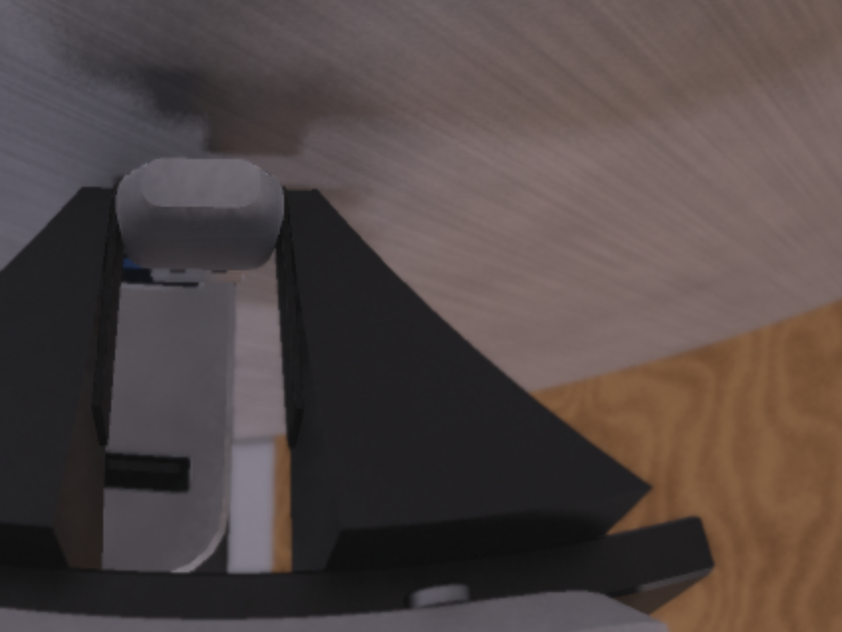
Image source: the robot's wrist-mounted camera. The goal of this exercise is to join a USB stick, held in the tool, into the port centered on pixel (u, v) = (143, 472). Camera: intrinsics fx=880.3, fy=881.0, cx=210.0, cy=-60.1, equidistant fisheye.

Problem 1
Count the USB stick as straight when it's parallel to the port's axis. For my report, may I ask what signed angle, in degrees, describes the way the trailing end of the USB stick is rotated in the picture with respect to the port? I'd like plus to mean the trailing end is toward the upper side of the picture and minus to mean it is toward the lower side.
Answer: -2.3°
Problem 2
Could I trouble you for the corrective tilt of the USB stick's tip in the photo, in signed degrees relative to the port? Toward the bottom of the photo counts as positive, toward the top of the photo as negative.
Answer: +2.3°
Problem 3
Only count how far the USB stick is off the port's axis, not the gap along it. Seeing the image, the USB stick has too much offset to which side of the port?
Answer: The right
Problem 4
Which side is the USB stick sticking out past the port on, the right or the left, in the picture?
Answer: right
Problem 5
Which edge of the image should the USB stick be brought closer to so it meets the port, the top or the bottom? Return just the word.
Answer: bottom
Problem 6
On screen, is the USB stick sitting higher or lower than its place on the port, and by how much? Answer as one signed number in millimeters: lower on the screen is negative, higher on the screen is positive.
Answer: +27.2 mm
